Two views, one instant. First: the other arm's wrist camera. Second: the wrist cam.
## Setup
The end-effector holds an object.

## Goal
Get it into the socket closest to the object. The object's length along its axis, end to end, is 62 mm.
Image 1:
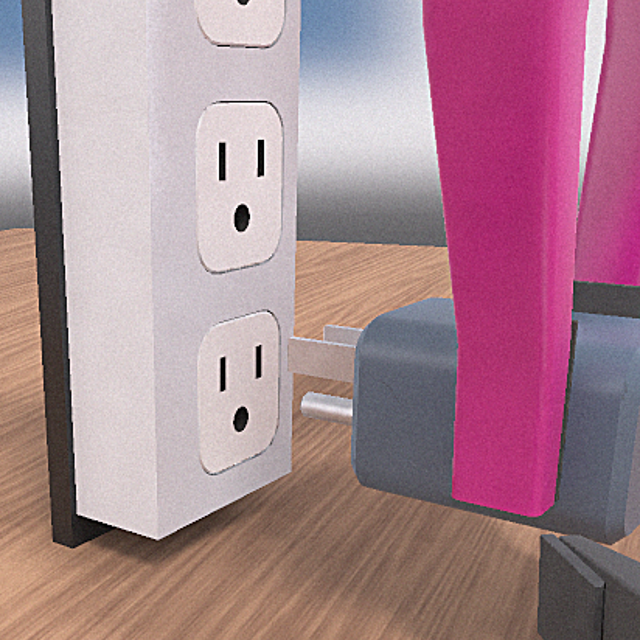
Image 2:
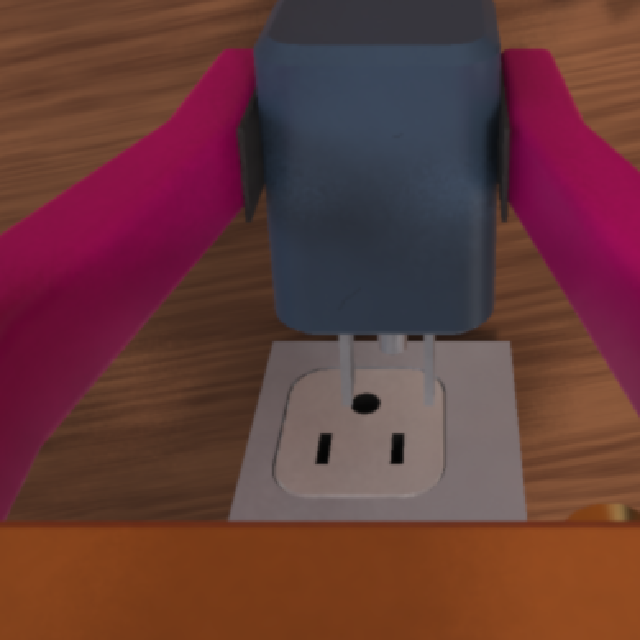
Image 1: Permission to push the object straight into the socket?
Not yet. Shift the object 6 mm down in the image and 8 mm away from the camera. Then slide it straight in.
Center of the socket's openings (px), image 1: (241, 392)
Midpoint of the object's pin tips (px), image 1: (306, 374)
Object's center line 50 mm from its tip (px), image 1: (577, 420)
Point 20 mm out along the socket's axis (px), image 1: (325, 408)
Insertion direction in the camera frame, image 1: [-0.77, -0.18, 0.61]
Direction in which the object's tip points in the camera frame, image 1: [-0.77, -0.18, 0.61]
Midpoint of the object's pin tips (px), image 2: (391, 371)
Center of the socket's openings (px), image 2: (363, 426)
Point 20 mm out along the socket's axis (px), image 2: (359, 335)
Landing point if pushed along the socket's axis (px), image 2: (393, 461)
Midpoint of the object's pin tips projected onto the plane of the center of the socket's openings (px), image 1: (224, 360)
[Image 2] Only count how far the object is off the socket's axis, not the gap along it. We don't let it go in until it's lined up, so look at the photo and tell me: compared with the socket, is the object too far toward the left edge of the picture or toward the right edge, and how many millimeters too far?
Toward the right edge, 5 mm
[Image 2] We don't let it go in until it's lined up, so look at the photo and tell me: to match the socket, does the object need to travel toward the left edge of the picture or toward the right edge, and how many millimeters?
Toward the left edge, 5 mm
